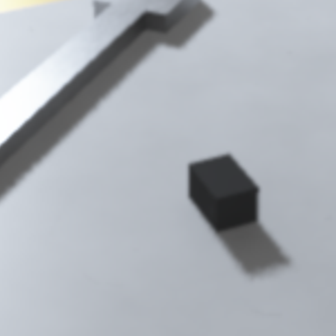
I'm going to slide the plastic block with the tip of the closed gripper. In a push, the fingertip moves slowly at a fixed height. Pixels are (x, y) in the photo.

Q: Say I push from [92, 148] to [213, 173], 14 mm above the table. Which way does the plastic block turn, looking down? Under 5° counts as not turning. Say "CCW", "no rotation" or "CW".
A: CW
